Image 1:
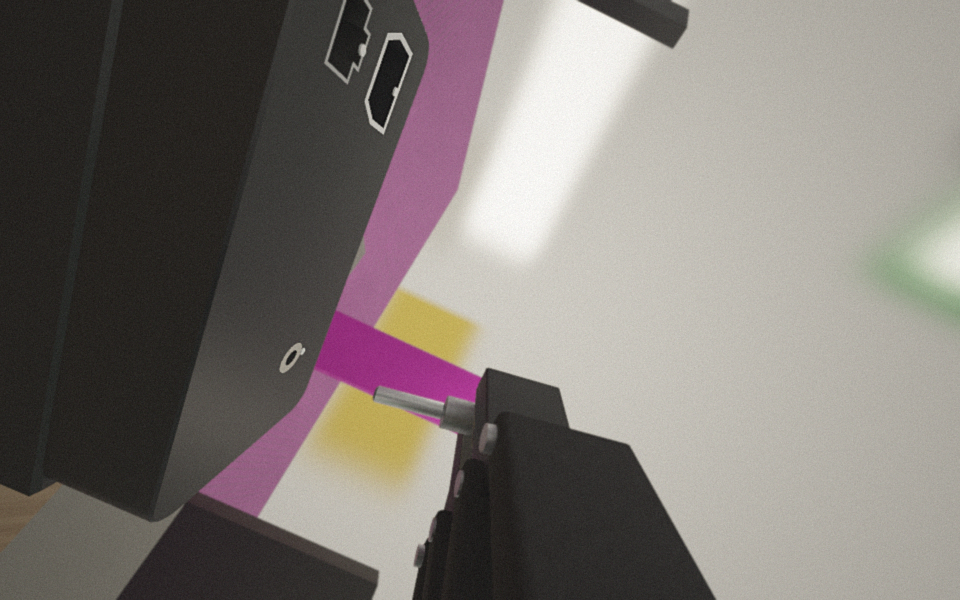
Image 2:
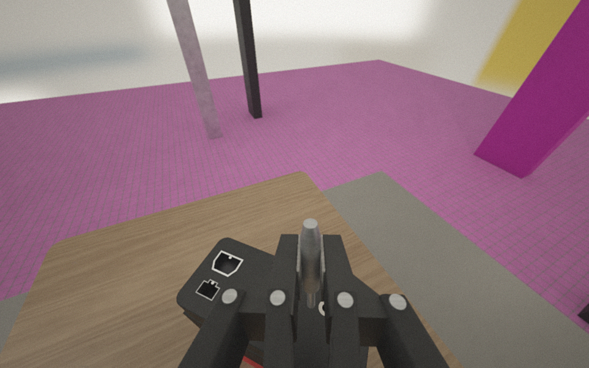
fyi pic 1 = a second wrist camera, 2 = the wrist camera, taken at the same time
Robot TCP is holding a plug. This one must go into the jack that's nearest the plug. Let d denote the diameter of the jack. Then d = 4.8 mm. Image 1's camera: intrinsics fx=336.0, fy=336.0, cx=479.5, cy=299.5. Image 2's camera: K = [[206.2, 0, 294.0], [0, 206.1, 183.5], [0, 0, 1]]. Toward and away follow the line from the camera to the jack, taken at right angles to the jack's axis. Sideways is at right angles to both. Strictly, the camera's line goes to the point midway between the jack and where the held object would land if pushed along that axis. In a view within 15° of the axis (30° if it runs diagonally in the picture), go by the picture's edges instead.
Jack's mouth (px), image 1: [291, 357]
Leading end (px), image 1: [374, 393]
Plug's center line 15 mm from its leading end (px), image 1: [432, 408]
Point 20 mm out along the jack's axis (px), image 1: [355, 387]
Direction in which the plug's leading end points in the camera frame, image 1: [-0.95, -0.30, -0.13]
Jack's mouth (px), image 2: [325, 308]
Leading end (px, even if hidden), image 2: [311, 305]
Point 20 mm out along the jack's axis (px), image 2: [329, 296]
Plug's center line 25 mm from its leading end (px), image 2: [310, 276]
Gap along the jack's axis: 27 mm
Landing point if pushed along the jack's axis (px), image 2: [308, 320]
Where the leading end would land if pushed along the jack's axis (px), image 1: [273, 347]

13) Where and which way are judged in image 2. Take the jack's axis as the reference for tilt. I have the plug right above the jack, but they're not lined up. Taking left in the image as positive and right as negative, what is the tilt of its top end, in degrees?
6°

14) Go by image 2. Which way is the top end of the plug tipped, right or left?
It's tipped left.

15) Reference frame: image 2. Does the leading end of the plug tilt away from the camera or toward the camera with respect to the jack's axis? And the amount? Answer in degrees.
7 deg toward

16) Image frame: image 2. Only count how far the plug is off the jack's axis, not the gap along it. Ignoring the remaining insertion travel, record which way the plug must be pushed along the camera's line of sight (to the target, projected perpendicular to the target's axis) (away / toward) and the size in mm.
Away, 10 mm
